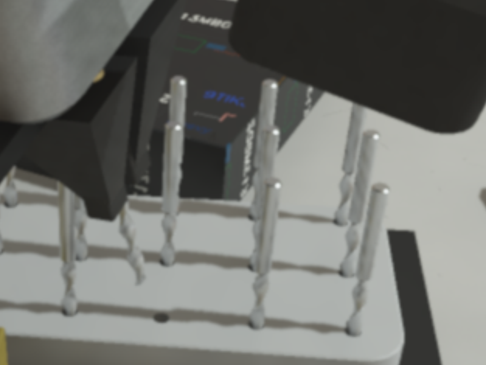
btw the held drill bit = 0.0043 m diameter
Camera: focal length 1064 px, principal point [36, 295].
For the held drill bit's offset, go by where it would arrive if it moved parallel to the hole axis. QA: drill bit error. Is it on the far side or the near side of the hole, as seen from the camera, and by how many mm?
Far side, 1.5 mm
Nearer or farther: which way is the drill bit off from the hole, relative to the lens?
Farther
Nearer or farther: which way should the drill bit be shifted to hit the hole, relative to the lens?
Nearer
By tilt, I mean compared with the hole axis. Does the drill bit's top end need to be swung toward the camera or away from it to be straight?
The top end needs to be swung away from the camera.
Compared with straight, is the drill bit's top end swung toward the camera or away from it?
The top end is swung toward the camera.
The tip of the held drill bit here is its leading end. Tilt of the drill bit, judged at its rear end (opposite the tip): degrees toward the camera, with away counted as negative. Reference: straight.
7°
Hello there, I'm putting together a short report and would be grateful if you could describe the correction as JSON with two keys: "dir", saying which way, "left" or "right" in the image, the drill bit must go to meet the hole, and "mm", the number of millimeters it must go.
{"dir": "right", "mm": 5.9}
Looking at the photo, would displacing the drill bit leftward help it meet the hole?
No
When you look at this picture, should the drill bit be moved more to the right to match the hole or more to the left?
right
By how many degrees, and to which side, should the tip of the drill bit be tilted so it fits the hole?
12° to the left
